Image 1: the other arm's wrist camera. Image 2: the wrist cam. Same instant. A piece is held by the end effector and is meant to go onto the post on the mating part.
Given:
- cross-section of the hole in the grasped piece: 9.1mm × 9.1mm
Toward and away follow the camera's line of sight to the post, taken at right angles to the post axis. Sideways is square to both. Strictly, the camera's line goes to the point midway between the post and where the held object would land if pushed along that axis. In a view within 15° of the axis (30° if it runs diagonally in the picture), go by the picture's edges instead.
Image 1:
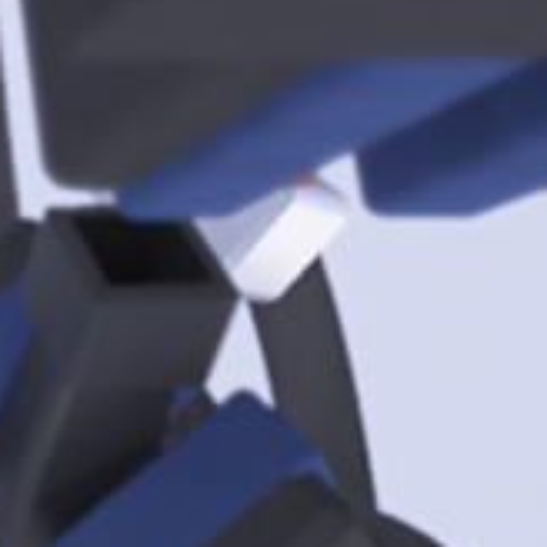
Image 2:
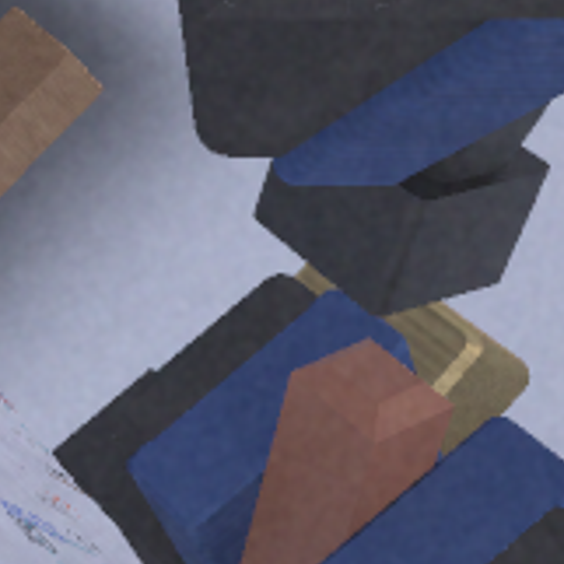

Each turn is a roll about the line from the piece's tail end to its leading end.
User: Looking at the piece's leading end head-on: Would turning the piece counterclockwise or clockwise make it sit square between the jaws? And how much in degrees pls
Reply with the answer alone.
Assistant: 23° counterclockwise
